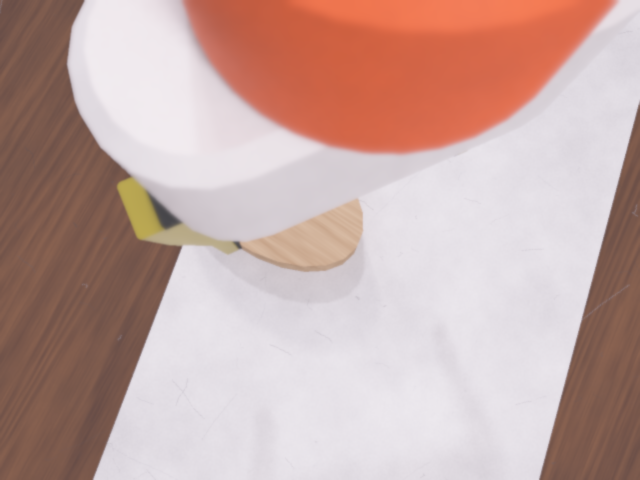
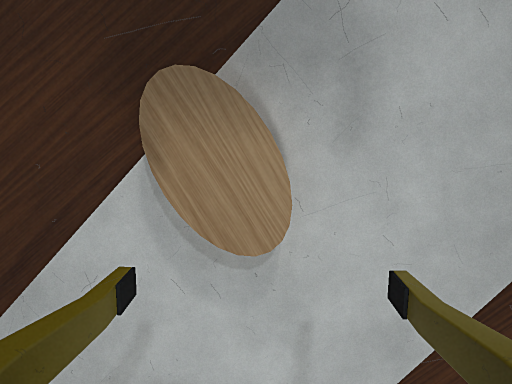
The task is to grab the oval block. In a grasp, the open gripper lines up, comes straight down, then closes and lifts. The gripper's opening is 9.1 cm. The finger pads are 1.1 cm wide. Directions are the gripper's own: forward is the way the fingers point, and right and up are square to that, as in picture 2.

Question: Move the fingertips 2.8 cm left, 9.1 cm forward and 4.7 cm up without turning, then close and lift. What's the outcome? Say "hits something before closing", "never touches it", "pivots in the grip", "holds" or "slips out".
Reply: holds
